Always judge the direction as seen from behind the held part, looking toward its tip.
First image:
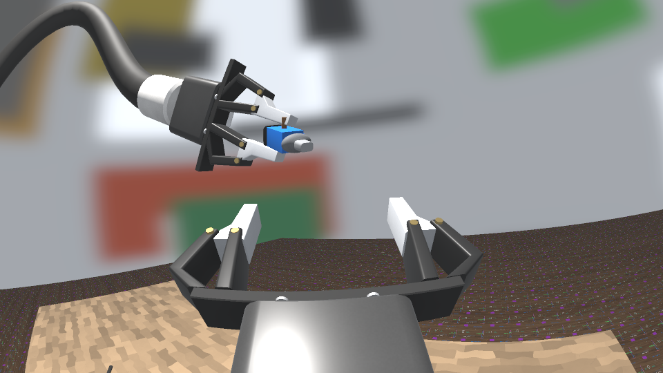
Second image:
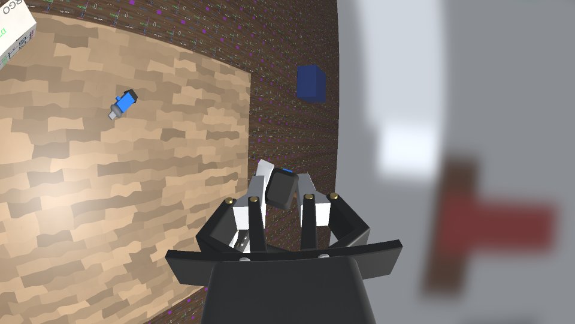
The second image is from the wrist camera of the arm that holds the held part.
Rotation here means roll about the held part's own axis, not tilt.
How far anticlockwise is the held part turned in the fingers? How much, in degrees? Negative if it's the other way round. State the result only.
-21
